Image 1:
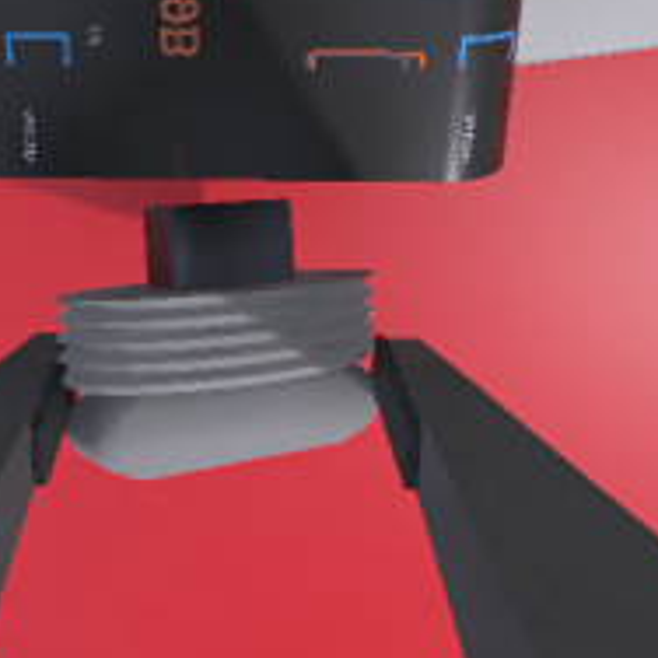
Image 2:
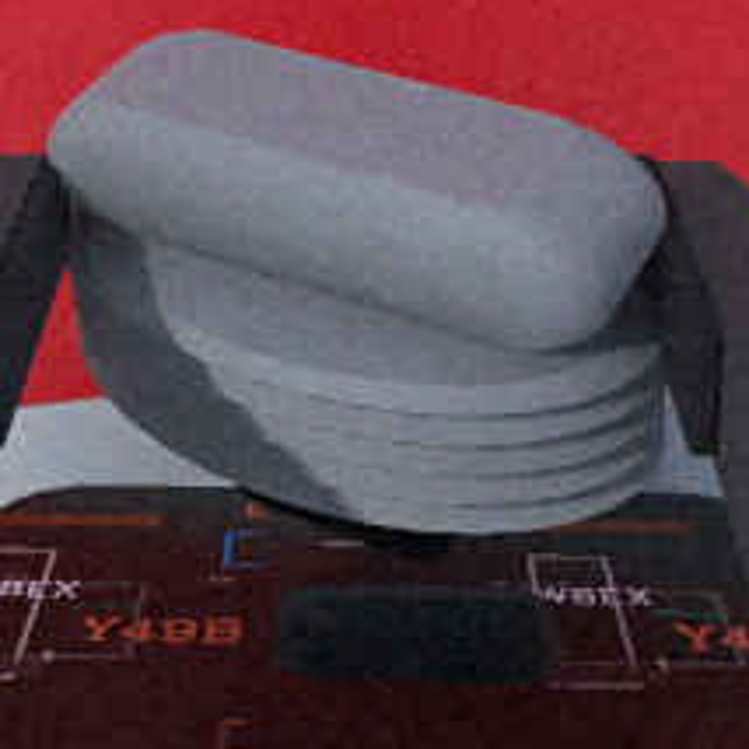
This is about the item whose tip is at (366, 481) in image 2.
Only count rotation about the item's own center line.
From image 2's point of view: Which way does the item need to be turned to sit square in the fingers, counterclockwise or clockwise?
Counterclockwise
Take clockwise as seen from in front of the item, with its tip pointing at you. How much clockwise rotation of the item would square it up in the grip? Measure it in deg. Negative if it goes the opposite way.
28
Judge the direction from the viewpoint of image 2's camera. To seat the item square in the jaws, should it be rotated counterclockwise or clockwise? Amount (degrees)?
28° counterclockwise
